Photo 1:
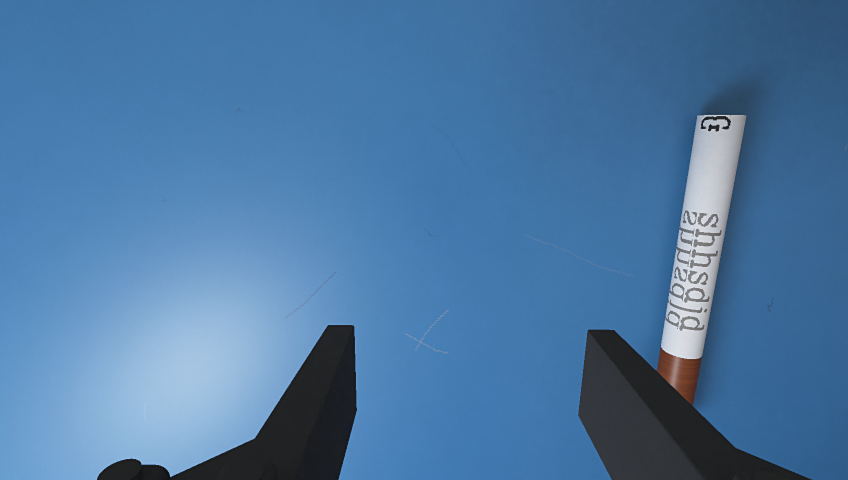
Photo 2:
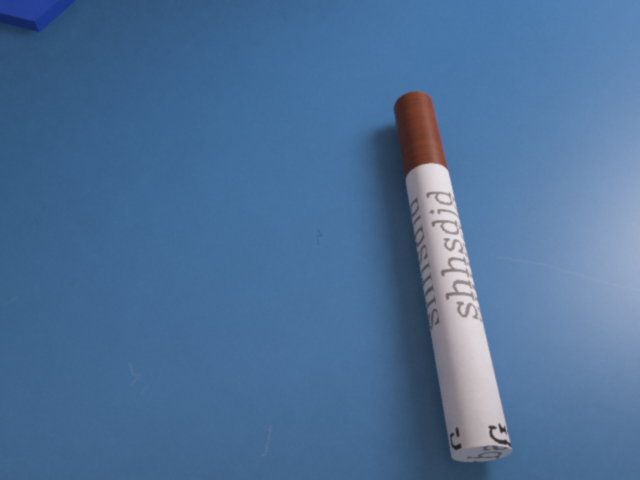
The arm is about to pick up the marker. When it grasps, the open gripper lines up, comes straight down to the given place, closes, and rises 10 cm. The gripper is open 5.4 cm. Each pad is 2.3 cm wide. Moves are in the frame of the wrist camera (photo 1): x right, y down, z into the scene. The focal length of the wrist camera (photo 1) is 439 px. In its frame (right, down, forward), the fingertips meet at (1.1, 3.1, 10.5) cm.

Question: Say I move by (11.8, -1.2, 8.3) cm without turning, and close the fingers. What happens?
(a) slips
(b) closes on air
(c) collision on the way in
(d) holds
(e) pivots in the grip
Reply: d
